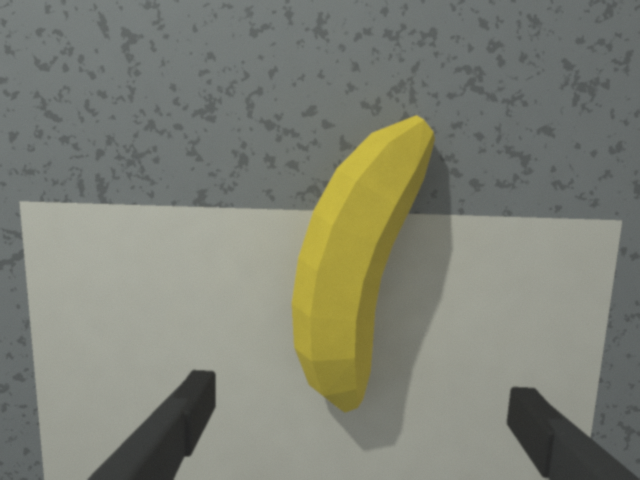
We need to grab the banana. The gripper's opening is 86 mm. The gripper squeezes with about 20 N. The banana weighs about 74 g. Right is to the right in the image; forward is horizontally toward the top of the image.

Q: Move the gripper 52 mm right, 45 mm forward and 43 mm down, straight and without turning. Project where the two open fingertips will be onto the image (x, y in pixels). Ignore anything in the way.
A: (380, 222) and (612, 232)

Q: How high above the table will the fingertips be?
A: 24 mm

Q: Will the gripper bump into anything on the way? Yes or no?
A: Yes
